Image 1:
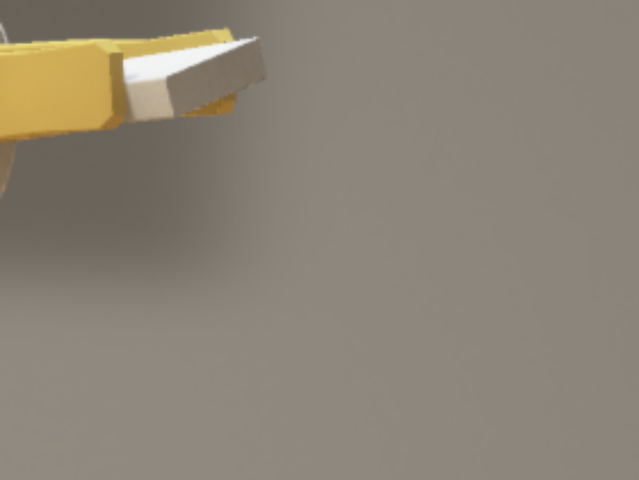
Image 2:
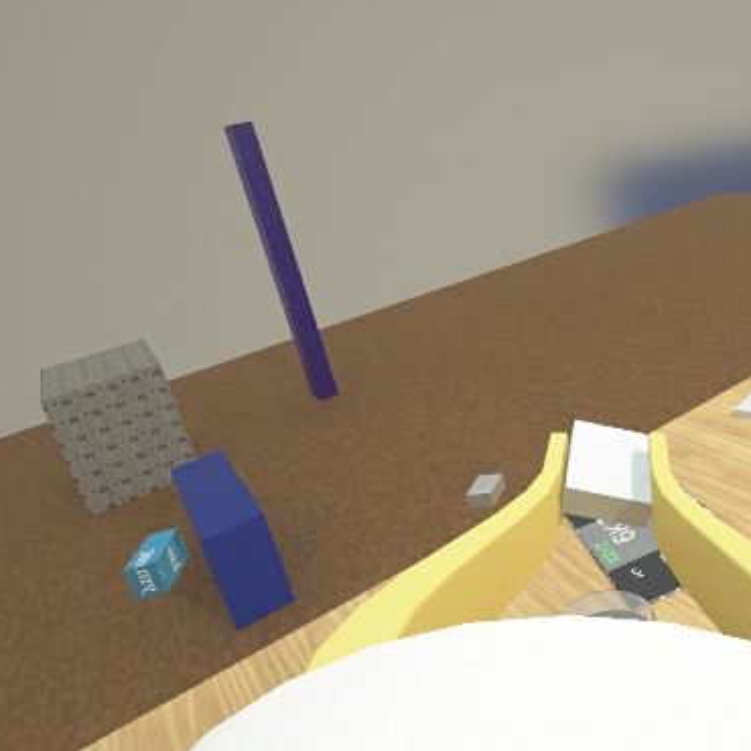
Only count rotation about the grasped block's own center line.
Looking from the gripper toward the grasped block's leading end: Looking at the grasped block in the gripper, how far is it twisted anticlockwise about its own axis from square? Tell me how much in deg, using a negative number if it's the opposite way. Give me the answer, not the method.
-13

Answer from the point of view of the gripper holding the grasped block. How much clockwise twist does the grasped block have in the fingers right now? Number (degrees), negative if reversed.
13

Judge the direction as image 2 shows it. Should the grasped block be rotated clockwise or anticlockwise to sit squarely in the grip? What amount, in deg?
13 degrees anticlockwise

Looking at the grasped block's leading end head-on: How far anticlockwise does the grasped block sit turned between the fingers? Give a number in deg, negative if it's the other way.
13
